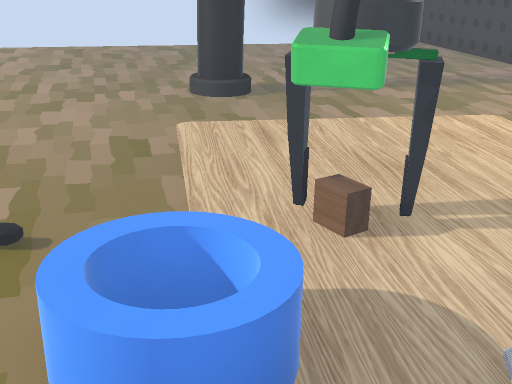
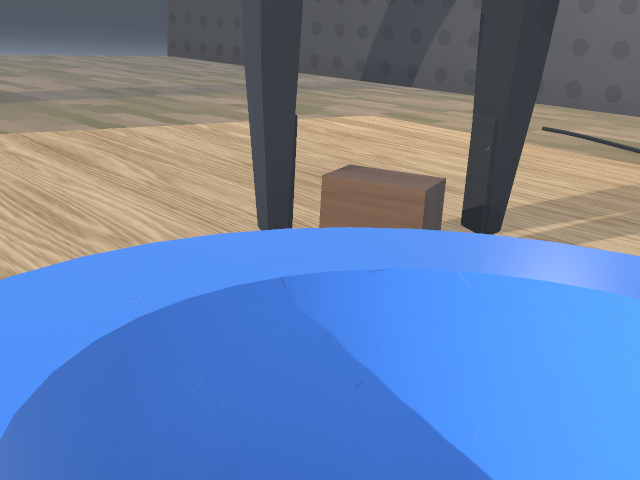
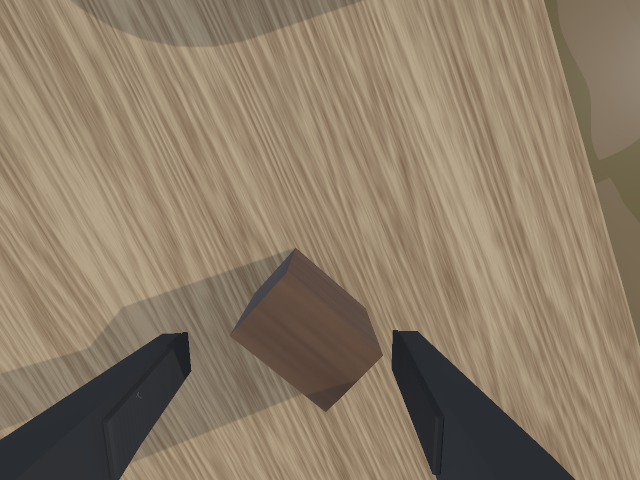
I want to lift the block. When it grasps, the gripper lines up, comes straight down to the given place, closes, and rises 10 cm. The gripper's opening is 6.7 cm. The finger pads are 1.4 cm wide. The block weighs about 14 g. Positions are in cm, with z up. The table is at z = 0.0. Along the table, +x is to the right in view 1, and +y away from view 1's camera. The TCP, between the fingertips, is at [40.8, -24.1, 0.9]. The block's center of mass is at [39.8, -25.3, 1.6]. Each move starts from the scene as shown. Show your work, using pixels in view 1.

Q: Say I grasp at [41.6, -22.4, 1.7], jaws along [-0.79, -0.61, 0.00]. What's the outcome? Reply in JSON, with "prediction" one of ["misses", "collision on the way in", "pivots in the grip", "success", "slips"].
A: Open fingertips: [327, 198] and [390, 180]
Their height above the table: 1.7 cm
Way in: a finger hits the block at [323, 178].
Answer: {"prediction": "collision on the way in"}

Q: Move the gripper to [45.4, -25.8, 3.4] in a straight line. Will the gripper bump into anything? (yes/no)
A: Path of the gripper's tip: [351, 207] to [426, 184]
Height above the table: 0.9 cm to 3.4 cm
After 1.2 cm, a finger hits the block at [318, 178].
Answer: yes

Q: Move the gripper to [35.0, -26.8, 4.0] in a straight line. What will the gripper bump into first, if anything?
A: Path of the gripper's tip: [351, 207] to [272, 179]
Height above the table: 0.9 cm to 4.0 cm
After 3.0 cm, a finger hits the block at [370, 200].
Answer: The block

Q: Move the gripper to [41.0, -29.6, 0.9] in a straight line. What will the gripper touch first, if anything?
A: Path of the gripper's tip: [351, 207] to [368, 241]
Height above the table: 0.9 cm to 0.9 cm
Nothing is in the way.
Answer: Nothing

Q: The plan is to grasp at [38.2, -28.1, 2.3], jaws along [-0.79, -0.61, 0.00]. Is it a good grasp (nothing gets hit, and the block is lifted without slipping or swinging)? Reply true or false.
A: Open fingertips: [283, 222] and [359, 198]
Their height above the table: 2.3 cm
Way in: a finger hits the block at [354, 184].
Answer: false

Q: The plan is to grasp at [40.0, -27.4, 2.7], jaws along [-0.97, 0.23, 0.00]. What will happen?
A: Open fingertips: [298, 196] and [401, 206]
Their height above the table: 2.7 cm
Way in: clear.
The fingers overlap it by 0.5 cm from their tips.
They meet a corner or a slope.
That's too steep for friction to hold.
Answer: It slips out as the fingers close.
